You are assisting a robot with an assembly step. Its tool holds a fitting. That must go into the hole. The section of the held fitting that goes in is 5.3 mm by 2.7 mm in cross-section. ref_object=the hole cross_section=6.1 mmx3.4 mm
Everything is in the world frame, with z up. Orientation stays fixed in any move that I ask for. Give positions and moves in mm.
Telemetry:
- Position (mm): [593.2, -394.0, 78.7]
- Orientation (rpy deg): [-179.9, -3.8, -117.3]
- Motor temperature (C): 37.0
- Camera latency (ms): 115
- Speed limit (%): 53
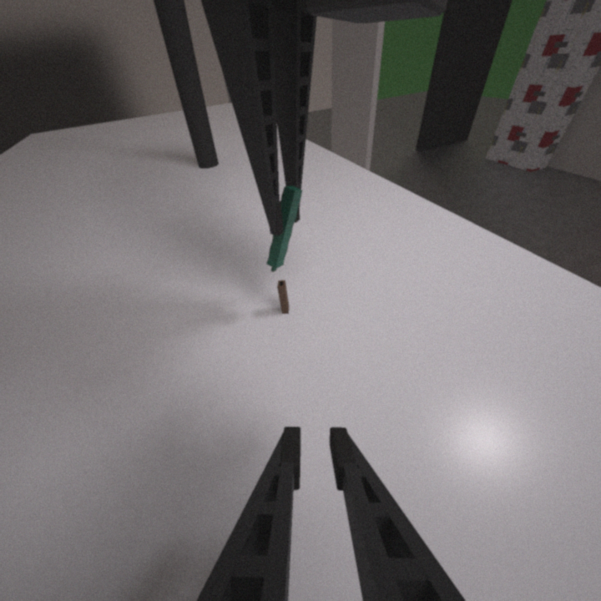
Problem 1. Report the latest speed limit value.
53%
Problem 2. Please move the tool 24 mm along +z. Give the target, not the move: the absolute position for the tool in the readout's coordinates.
[593.2, -394.0, 102.7]
